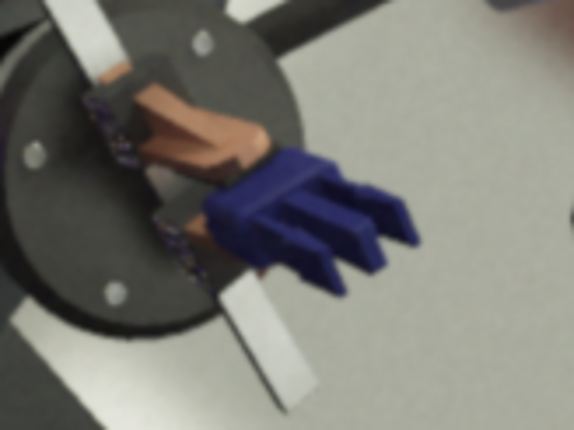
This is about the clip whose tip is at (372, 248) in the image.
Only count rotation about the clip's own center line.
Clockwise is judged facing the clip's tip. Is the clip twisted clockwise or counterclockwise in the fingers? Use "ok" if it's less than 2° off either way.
clockwise
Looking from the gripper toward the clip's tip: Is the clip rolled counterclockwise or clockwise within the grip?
counterclockwise
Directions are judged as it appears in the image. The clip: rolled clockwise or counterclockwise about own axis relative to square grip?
clockwise
